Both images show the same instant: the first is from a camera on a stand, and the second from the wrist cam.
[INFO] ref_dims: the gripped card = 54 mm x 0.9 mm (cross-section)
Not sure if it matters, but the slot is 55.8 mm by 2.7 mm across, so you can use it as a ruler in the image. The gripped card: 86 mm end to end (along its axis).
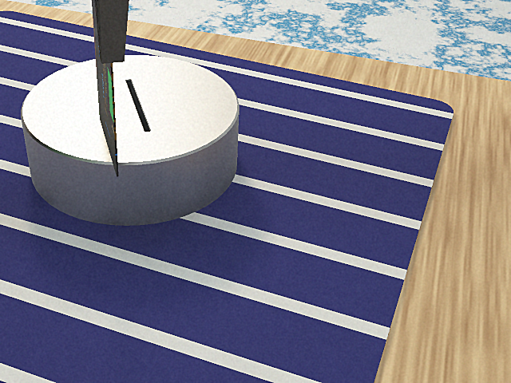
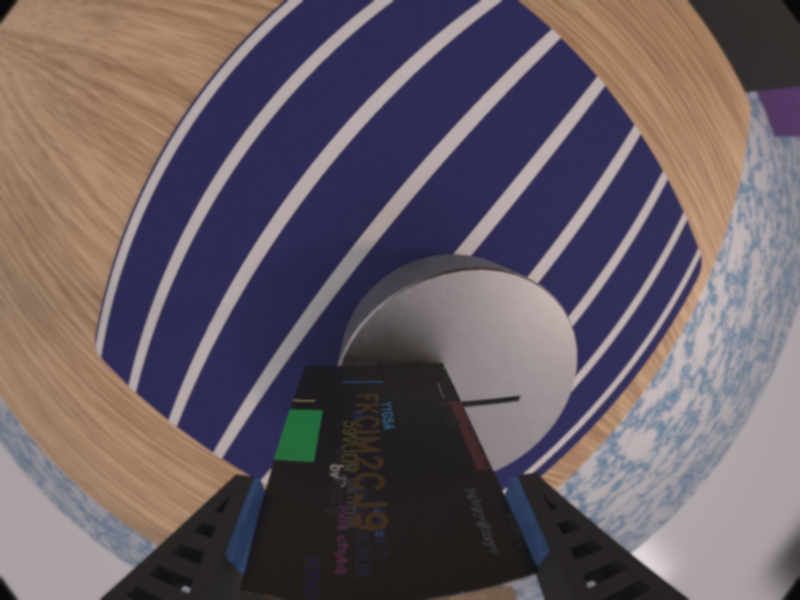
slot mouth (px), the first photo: (137,104)
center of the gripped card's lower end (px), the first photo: (108,146)
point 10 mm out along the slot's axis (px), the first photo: (136,87)
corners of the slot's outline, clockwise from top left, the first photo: (125,79), (130,79), (150,130), (145,131)
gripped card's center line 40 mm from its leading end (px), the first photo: (103,70)
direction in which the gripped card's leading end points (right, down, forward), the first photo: [-0.06, 0.81, 0.58]
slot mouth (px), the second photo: (462,404)
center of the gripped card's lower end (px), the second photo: (374,366)
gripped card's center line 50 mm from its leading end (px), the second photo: (380,463)
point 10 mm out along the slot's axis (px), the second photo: (468,418)
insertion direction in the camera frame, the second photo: [-0.08, -0.27, 0.96]
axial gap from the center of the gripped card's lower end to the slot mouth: 0.1 cm
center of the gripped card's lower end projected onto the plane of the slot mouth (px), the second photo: (374,365)
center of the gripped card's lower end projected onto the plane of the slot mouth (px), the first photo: (108,147)
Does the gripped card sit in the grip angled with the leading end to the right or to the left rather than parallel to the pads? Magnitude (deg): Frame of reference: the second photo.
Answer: left, 3.1 degrees
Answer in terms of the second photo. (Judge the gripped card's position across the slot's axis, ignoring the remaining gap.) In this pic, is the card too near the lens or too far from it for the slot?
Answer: Too near
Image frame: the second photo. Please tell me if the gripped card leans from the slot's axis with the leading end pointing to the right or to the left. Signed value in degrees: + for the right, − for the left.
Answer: -0.5
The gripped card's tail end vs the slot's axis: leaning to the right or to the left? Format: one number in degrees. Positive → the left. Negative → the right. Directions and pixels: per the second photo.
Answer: -0.5
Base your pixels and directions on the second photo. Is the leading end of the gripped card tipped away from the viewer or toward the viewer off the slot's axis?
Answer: toward
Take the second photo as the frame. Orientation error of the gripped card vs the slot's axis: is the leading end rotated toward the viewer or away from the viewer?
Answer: toward
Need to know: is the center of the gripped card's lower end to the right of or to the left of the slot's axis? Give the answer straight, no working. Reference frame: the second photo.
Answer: left
